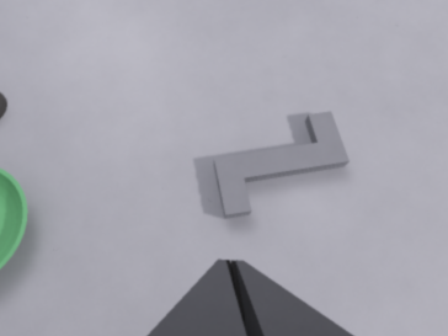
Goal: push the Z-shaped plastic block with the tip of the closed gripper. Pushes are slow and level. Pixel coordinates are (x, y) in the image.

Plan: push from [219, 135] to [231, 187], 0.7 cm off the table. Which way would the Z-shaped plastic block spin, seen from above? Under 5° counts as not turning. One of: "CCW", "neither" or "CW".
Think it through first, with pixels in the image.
In the image, it goes mostly down.
The center of mass is at [280, 162].
The push's line passes left of the center of mass.
Pushing down, left of the center of mass, turns it counterclockwise.
Answer: CCW
